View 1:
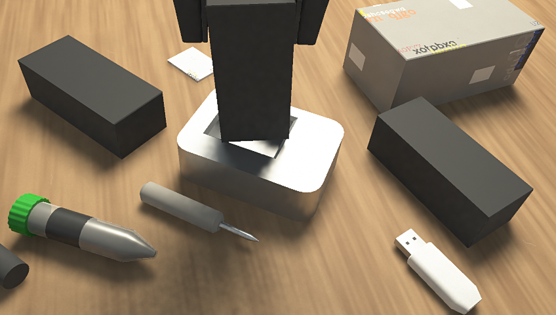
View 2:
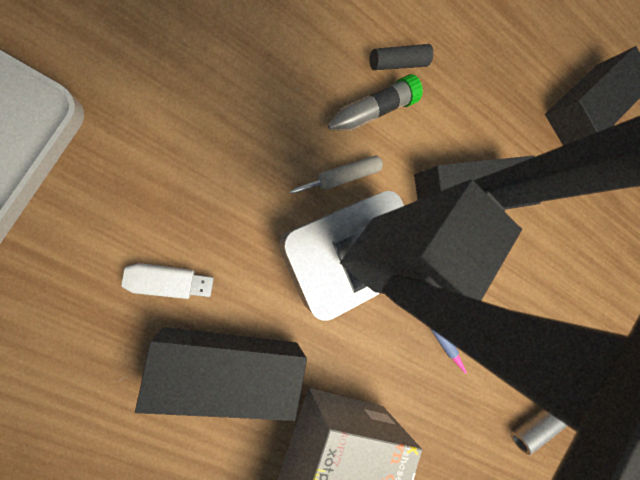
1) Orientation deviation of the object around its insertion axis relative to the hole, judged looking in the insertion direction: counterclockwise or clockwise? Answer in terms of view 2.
counterclockwise

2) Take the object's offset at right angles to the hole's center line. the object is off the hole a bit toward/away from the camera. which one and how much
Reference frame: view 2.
toward, 1.1 mm

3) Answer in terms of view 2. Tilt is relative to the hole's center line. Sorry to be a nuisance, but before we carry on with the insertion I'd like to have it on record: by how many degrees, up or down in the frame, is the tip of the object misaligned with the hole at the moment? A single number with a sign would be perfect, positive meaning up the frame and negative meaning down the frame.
-5°

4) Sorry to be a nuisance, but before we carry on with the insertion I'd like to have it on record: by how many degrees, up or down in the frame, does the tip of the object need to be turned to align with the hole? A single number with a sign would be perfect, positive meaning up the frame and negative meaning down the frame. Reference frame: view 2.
+5°
